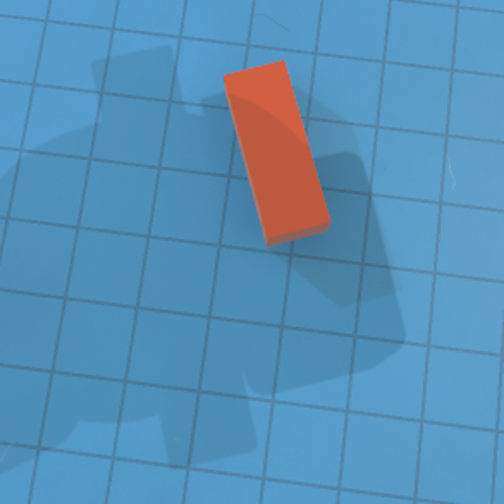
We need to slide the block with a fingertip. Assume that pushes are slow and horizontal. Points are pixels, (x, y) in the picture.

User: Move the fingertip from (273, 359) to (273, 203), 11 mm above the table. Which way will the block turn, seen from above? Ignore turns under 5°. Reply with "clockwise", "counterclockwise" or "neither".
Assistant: neither
